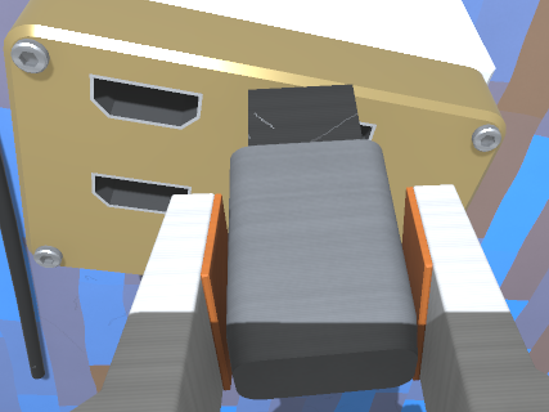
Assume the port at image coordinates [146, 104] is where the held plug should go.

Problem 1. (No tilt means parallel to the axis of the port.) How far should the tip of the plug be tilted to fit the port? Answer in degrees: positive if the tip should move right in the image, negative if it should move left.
+2.7°
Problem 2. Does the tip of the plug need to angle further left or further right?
Further right
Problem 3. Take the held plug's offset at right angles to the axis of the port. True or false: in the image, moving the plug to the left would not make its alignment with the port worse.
True
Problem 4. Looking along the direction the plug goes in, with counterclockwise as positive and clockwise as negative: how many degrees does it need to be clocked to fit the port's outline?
-14.4°
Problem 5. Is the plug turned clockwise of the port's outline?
No.
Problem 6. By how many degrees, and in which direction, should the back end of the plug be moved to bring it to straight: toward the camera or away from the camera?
5.8°, toward the camera
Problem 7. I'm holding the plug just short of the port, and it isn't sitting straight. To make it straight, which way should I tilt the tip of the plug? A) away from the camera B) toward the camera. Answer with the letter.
A
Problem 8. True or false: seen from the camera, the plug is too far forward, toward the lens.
True
